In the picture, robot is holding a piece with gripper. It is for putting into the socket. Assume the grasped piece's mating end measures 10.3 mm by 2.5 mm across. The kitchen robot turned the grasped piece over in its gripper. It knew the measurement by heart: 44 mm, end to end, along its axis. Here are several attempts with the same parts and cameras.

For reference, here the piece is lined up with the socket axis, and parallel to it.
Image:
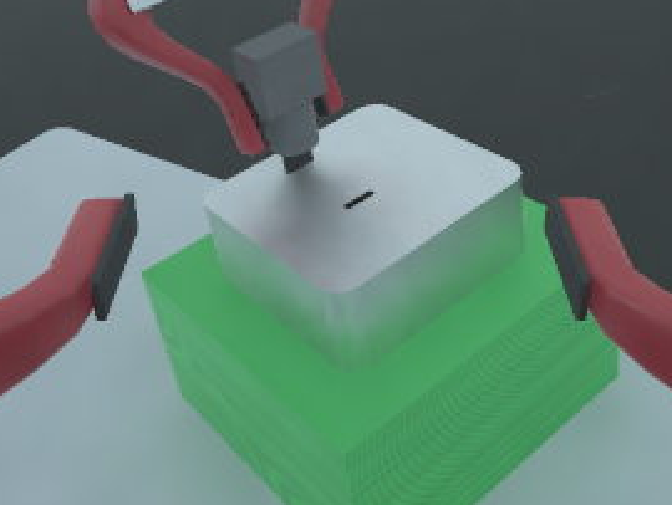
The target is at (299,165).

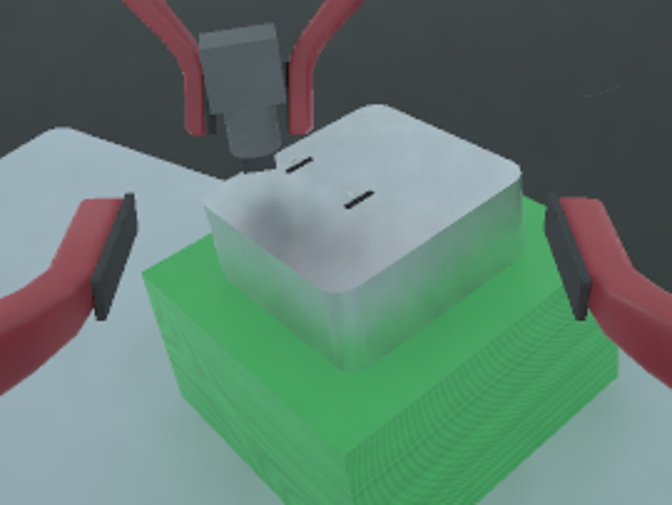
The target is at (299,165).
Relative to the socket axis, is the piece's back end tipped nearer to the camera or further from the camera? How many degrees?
Further, 3.7°
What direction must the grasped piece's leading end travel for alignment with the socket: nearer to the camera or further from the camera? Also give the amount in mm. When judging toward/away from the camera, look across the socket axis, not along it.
Further, 7 mm
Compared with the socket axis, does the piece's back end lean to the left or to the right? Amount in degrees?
Right, 2.9°
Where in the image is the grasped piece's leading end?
(259,169)

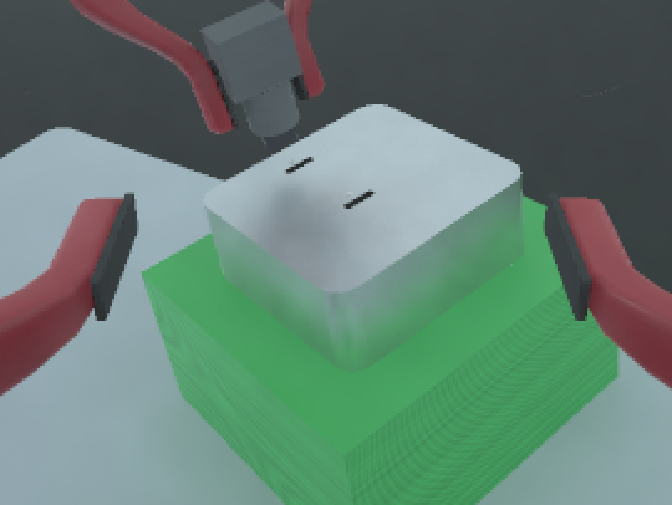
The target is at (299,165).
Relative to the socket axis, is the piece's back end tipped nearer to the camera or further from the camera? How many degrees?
Nearer, 2.8°
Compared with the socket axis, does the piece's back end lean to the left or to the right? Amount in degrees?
Left, 4.7°
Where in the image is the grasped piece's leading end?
(281,143)

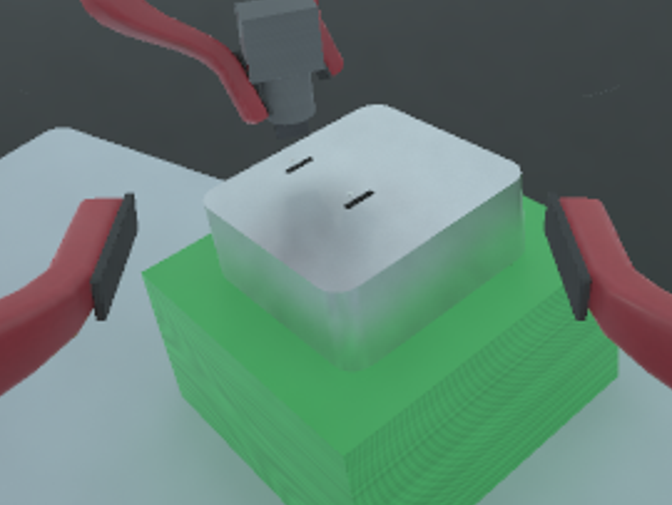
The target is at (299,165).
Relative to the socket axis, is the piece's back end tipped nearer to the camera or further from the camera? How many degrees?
Nearer, 1.0°
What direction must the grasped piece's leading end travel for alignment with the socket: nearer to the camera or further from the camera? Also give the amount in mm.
0 mm
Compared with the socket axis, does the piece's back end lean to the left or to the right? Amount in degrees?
Right, 3.2°
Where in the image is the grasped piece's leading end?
(293,134)

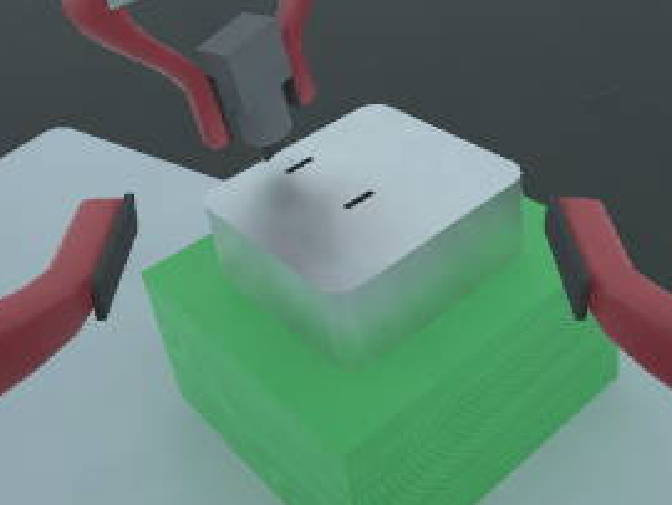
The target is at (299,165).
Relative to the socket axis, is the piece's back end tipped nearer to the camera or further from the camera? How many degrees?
Nearer, 3.3°
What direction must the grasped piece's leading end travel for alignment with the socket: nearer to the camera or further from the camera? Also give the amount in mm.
Nearer, 4 mm
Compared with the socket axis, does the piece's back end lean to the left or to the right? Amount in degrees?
Left, 4.9°
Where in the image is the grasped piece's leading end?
(274,152)

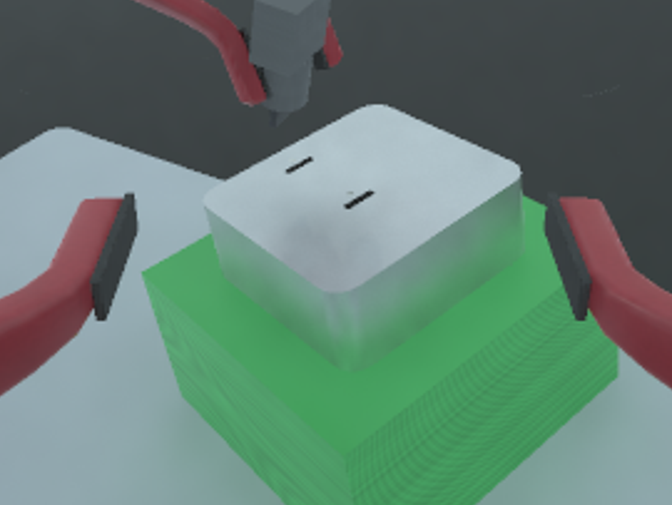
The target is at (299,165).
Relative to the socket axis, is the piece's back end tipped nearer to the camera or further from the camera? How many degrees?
Nearer, 8.6°
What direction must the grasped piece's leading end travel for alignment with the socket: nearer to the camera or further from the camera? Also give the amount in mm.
Further, 3 mm
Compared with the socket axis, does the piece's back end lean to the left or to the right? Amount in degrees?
Right, 15.0°
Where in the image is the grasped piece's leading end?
(279,119)
